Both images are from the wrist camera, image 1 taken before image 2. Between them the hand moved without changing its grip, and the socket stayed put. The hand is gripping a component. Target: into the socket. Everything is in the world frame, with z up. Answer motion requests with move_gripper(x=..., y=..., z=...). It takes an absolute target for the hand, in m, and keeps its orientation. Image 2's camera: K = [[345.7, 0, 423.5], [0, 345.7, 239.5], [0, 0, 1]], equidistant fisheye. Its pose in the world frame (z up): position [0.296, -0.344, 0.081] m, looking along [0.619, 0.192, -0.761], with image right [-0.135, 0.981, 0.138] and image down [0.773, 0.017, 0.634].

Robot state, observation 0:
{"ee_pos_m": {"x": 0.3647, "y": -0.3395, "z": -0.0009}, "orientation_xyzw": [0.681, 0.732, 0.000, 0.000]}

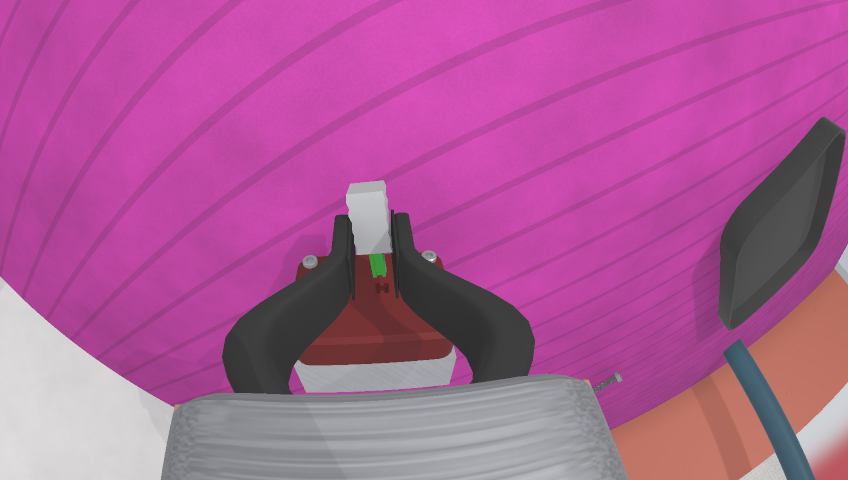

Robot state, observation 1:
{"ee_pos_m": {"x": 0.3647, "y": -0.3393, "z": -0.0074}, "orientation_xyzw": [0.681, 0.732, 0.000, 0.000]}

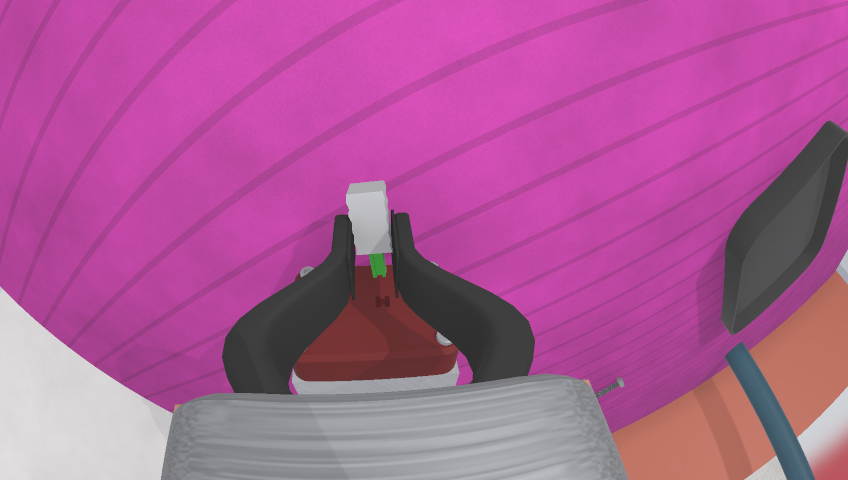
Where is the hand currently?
{"x": 0.3647, "y": -0.3393, "z": -0.0074}
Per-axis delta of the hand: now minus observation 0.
{"x": 0.0000, "y": 0.0002, "z": -0.0065}
